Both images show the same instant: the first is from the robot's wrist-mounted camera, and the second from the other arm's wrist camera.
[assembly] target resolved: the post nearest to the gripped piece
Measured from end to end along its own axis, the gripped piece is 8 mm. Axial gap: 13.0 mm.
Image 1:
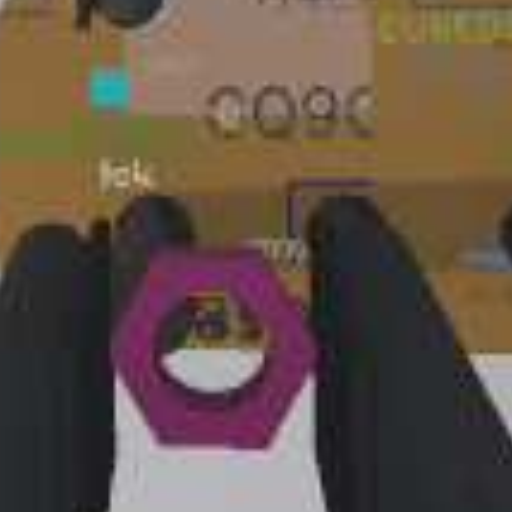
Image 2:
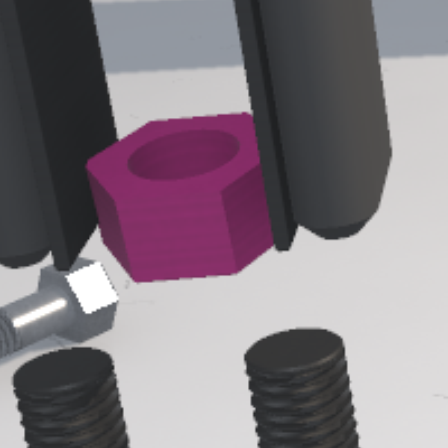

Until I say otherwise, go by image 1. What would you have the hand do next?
Swing the gripped piece's tail end 7.7° further from the camera, pivoting on its leading end. Move the gripped piece 6.2 mm to the left and 2.6 mm further from the camera. Then push it straight on.
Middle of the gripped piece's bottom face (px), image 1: (211, 334)
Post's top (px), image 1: (146, 313)
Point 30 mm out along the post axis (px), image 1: (135, 428)
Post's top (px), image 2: (293, 347)
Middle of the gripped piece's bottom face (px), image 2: (201, 236)
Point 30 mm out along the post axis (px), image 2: (244, 45)
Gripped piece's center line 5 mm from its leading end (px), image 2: (191, 188)
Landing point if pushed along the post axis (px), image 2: (223, 363)
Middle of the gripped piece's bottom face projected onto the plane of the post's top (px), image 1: (209, 292)
